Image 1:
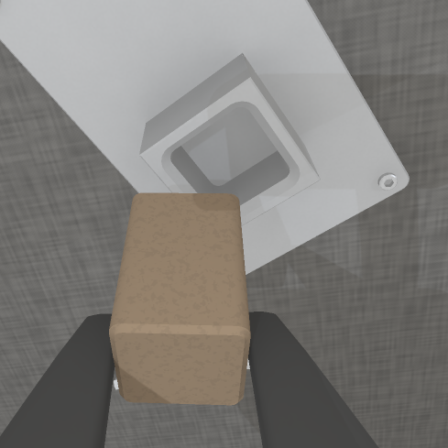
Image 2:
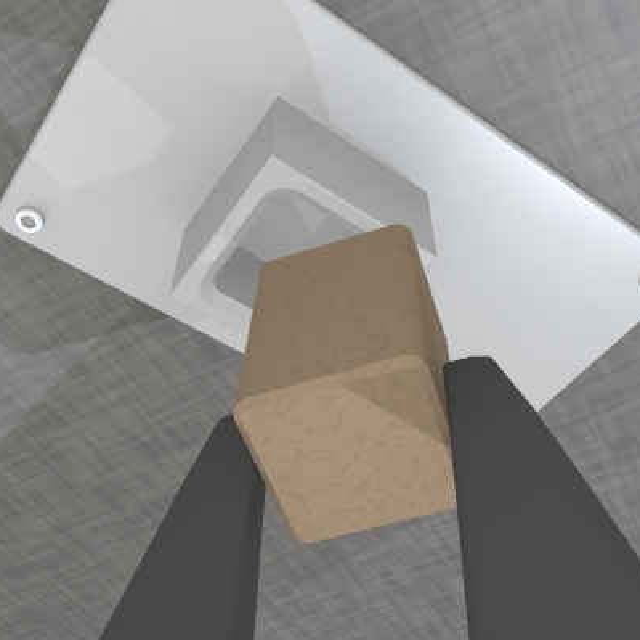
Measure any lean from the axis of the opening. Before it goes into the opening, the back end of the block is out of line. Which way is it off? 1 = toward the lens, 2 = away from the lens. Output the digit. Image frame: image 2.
1

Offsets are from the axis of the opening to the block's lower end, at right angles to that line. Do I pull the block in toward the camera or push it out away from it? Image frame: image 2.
Push it out away from the camera, 8 mm.

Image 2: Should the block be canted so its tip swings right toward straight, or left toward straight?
Left

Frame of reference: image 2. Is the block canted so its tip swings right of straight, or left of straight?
Right

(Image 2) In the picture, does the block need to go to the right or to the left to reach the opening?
It needs to go to the left.
